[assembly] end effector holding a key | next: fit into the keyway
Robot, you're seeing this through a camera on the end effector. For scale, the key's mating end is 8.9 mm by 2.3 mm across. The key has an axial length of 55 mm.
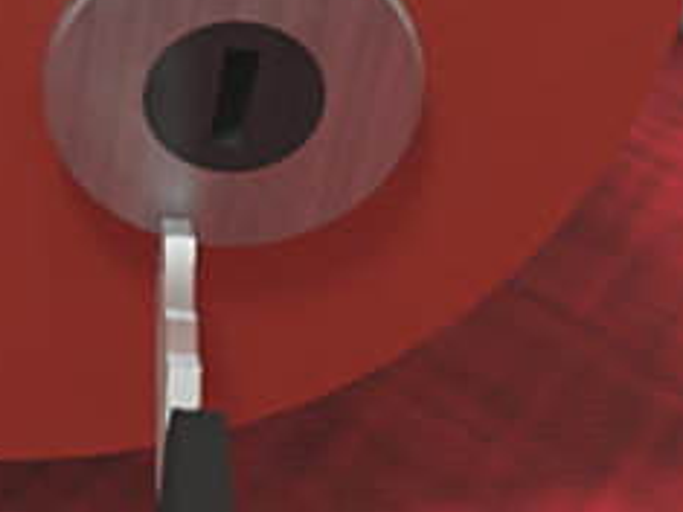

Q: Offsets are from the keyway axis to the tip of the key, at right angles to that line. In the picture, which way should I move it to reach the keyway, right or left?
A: right

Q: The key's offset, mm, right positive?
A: -5.7 mm

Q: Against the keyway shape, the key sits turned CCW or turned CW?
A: CCW

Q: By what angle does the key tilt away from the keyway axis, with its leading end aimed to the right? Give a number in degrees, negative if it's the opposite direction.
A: 1

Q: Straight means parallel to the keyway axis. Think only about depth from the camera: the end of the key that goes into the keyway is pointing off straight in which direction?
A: Away from the camera

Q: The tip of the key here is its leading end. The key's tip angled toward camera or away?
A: away

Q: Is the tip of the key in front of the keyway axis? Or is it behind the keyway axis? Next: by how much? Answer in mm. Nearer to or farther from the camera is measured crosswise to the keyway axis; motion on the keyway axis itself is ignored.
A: 12.6 mm behind

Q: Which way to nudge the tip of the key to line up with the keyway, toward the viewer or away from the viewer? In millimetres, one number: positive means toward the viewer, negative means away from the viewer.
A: 12.6

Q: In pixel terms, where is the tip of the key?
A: x=174, y=232

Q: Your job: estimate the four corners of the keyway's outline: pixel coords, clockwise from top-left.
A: x=226, y=47, x=261, y=51, x=241, y=147, x=207, y=143

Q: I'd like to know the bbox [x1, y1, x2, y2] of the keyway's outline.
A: [207, 47, 261, 147]

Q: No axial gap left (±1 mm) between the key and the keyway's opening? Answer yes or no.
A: yes

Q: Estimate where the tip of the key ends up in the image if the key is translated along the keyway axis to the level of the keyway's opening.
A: x=174, y=226
